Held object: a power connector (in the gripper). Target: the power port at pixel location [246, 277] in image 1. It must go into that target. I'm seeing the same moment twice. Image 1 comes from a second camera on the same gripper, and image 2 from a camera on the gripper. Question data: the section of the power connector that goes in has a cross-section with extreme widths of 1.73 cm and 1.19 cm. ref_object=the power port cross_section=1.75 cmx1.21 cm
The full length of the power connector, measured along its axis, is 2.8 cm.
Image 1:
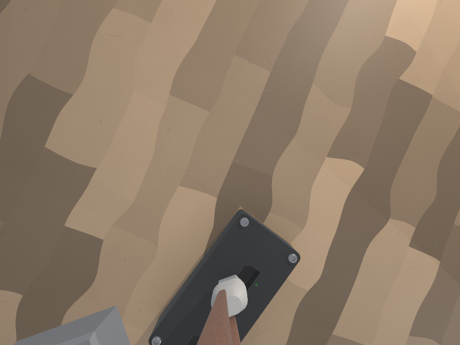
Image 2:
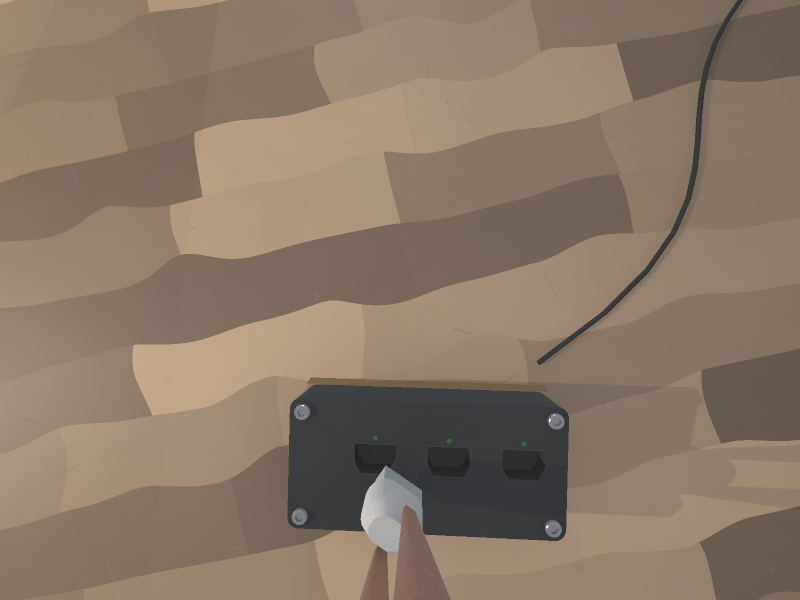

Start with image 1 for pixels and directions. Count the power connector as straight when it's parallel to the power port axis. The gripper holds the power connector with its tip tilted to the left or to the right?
The tip is tilted to the right.

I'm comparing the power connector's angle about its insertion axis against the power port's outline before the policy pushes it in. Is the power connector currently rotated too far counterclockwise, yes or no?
No.

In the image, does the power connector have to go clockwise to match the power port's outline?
No.

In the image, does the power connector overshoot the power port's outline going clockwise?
Yes.

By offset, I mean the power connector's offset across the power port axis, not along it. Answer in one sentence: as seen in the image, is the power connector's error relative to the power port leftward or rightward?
Its error is leftward.

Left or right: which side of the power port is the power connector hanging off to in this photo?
left

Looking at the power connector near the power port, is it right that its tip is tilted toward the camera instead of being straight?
No

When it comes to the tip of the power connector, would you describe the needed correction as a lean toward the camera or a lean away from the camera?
Toward
